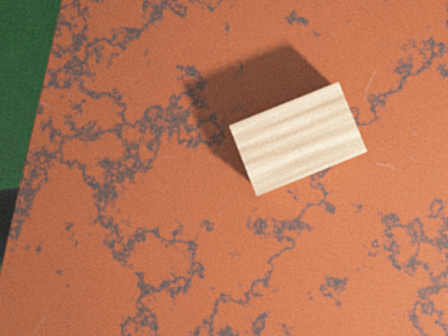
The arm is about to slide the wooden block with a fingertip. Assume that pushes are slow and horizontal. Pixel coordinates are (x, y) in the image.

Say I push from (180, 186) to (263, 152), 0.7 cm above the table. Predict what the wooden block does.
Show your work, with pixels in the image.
In the image, it goes mostly right.
The center of mass is at (298, 138).
The push's line passes through the center of mass.
Pushing right, through the center of mass, slides it with almost no turn.
Answer: It slides along with almost no turn.
